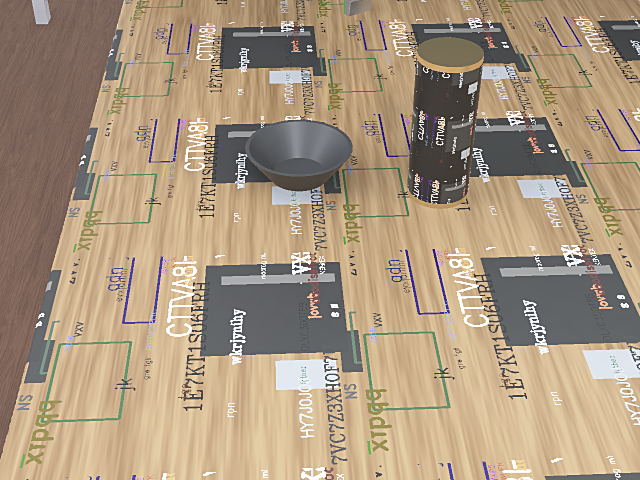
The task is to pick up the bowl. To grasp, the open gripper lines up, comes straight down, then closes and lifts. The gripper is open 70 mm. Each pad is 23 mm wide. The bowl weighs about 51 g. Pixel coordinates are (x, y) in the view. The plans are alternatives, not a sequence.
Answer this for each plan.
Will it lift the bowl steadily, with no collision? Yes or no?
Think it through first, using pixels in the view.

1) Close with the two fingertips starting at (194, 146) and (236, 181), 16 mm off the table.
Way in: clear.
Between the pads: nothing. They close 5 mm to the side of it.
Answer: No

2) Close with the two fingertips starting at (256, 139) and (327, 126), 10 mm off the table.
Way in: clear.
The fingers overlap it by 20 mm from their tips.
They only catch its edge, so the first finger pushes it aside.
Answer: No
